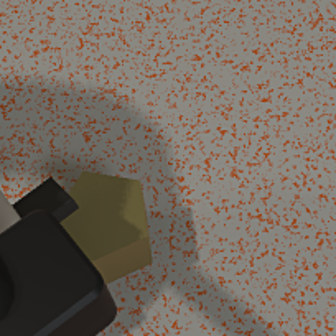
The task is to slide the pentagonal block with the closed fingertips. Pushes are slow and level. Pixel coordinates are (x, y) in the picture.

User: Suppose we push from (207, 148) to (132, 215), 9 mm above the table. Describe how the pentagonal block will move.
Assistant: It slides along with almost no turn.
